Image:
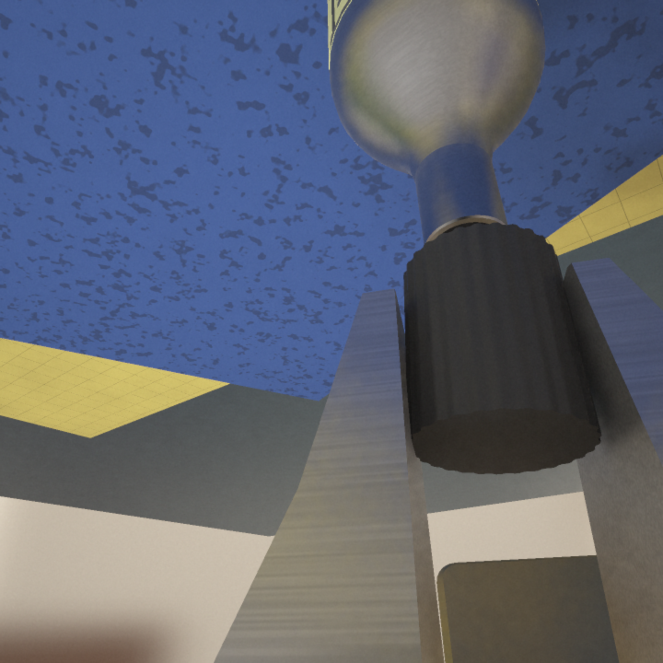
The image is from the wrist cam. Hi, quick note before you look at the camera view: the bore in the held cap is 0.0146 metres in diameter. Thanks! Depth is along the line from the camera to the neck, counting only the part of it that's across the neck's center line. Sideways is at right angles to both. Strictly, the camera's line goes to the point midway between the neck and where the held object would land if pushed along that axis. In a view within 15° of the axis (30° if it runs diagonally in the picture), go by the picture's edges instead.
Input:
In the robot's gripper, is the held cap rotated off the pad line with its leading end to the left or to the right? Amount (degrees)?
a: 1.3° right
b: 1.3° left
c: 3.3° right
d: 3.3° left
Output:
c
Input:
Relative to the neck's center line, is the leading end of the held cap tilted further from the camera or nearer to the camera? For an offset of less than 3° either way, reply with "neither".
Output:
further
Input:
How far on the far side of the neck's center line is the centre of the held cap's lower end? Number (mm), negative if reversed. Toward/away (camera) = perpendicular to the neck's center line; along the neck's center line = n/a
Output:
-4.5
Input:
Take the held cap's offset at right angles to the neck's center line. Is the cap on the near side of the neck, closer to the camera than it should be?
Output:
Yes
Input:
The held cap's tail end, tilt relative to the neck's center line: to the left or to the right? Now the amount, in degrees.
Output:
2.9° left
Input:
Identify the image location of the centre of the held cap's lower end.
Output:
[477, 276]
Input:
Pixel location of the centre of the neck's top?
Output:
[467, 245]
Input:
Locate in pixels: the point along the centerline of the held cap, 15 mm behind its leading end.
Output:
[490, 373]
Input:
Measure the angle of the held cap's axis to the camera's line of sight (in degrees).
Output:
51.5
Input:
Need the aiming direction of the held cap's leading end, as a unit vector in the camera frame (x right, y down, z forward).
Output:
[0.06, -0.84, 0.54]
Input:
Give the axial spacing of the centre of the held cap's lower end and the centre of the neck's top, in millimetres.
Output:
9.0
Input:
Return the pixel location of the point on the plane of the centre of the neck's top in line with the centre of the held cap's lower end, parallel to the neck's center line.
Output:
[467, 225]
